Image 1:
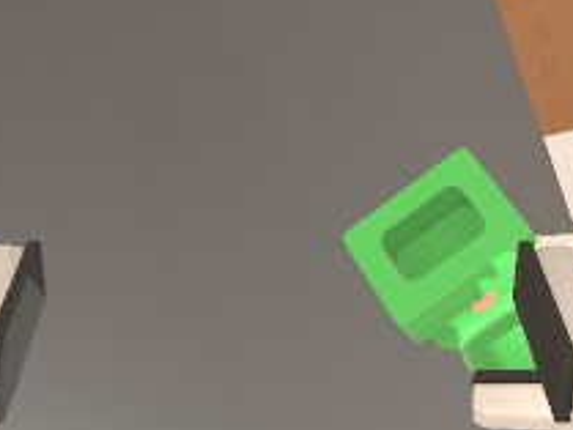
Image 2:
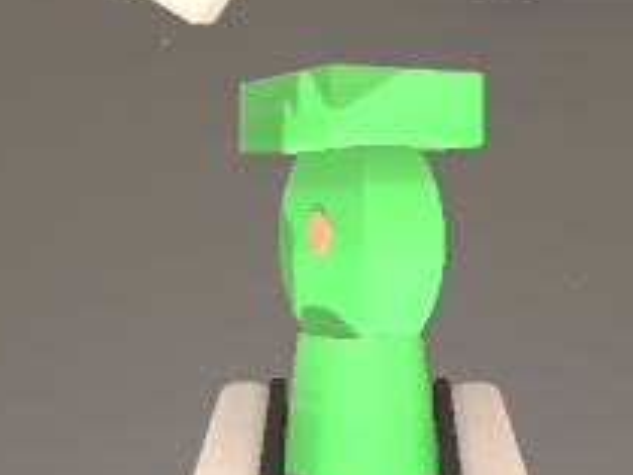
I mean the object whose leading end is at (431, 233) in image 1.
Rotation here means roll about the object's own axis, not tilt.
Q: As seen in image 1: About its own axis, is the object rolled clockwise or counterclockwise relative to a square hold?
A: Counterclockwise
